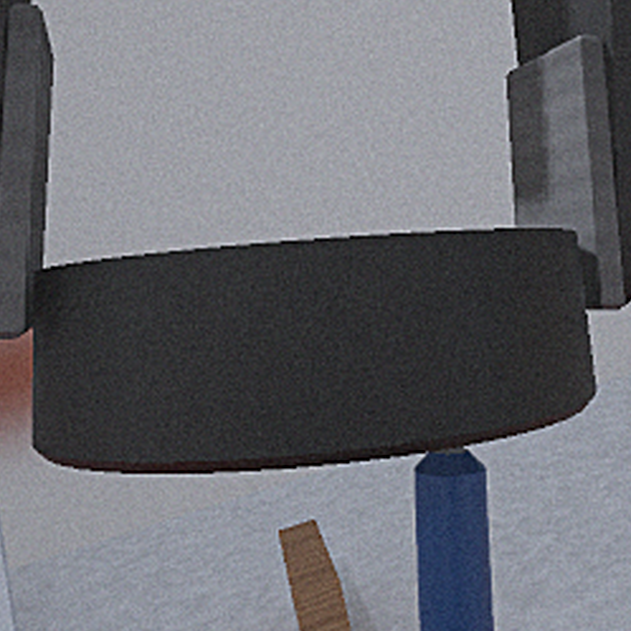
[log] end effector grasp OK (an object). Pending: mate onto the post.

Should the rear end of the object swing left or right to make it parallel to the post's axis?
Right

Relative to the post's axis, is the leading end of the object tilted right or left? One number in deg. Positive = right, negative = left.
3

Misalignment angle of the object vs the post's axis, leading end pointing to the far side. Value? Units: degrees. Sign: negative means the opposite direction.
-1

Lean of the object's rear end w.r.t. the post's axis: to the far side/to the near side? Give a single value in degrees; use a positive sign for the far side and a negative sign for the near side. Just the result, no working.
1

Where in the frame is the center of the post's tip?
[449, 450]

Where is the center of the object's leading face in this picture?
[322, 417]

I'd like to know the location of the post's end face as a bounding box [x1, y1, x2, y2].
[429, 446, 468, 454]

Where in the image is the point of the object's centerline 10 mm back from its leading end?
[314, 286]

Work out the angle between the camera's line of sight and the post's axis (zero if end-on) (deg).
79

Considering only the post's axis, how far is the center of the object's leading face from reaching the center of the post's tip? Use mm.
2.8 mm

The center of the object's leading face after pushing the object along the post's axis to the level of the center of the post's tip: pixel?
[322, 455]
